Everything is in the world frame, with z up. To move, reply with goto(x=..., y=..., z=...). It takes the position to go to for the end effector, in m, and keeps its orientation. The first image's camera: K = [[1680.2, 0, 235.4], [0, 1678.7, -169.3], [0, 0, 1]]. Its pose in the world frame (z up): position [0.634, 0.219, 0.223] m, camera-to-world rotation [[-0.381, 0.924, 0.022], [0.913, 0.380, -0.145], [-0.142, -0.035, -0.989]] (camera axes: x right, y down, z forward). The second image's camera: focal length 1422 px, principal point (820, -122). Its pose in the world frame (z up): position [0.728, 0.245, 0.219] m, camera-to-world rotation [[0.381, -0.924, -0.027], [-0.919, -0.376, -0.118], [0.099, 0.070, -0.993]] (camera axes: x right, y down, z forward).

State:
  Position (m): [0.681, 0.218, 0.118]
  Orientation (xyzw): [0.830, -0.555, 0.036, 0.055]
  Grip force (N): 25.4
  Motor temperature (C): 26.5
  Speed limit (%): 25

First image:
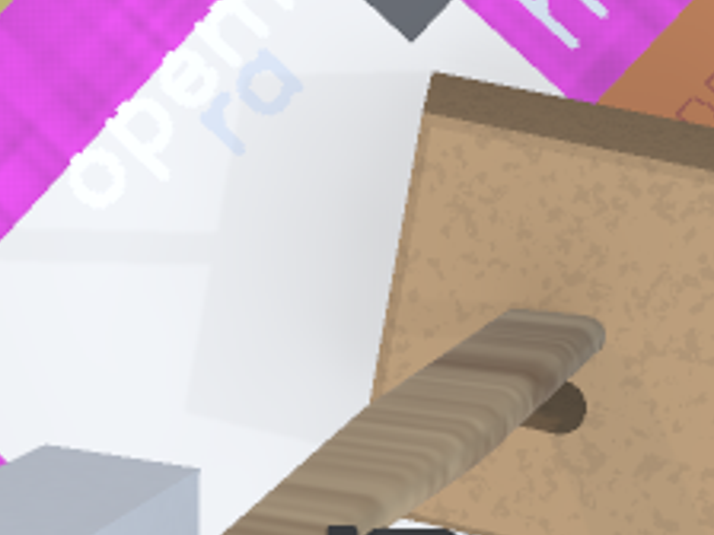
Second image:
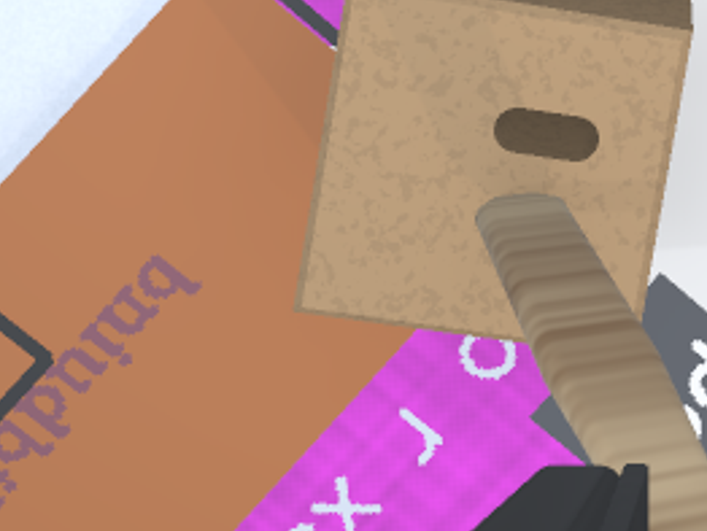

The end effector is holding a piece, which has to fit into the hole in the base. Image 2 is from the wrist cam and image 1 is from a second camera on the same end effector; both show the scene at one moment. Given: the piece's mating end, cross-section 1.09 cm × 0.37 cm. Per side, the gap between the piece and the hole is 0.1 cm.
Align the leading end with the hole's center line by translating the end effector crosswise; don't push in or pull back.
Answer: goto(x=0.690, y=0.218, z=0.118)
